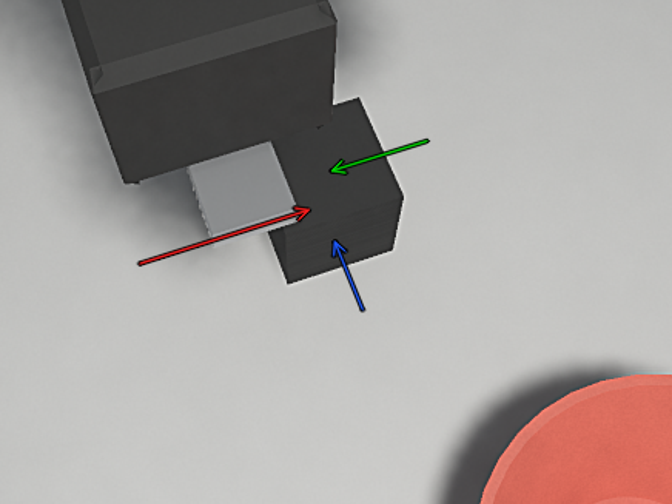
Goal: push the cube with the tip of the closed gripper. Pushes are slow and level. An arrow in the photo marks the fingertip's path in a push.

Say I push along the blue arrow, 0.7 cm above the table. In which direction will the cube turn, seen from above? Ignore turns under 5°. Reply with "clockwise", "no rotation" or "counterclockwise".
no rotation
